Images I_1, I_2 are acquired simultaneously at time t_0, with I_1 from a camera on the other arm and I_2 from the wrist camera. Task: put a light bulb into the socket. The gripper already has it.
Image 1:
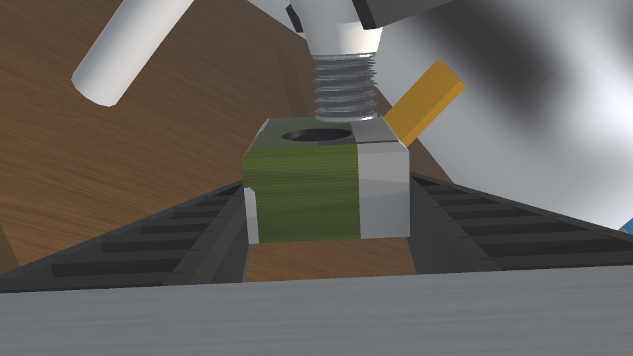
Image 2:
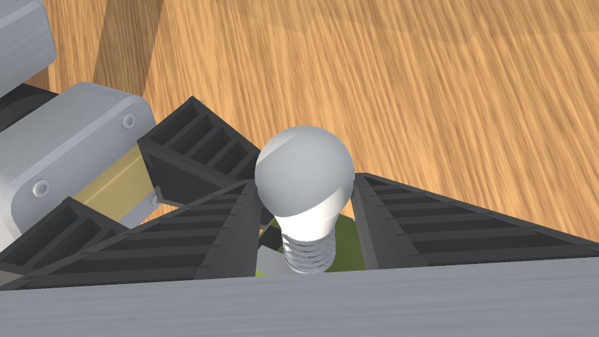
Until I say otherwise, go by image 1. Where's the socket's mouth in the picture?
(317, 134)
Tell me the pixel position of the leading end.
(346, 118)
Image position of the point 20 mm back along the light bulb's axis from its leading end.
(342, 7)
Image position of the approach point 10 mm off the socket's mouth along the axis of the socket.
(314, 78)
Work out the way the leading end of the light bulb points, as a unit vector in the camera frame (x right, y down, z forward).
[0.05, 0.97, 0.25]
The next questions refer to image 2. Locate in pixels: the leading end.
(309, 255)
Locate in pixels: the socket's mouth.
(307, 239)
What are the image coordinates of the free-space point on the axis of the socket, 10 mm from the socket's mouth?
(306, 210)
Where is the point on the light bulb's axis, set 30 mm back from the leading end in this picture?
(303, 155)
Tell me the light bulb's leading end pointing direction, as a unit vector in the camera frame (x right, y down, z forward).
[0.05, 0.75, 0.66]
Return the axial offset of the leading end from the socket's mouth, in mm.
2.1 mm
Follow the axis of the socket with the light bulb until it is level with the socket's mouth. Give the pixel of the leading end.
(310, 261)
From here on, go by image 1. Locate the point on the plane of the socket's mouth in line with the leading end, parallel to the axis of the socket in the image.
(346, 129)
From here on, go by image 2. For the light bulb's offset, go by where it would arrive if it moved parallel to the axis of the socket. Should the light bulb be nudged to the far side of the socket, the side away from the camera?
Yes
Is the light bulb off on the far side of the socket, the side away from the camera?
No
